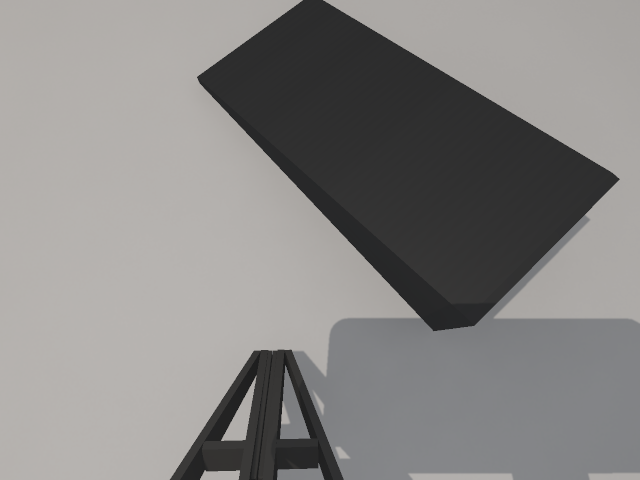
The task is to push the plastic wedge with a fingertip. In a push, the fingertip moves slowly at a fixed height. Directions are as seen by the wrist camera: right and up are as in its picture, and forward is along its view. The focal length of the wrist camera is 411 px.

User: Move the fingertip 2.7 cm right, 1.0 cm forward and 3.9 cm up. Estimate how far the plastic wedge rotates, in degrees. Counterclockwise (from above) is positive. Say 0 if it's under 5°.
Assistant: 0

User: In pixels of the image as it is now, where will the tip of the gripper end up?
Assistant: (380, 198)

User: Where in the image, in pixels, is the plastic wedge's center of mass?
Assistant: (405, 165)

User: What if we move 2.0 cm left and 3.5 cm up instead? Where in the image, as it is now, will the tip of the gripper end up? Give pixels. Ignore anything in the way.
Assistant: (190, 209)
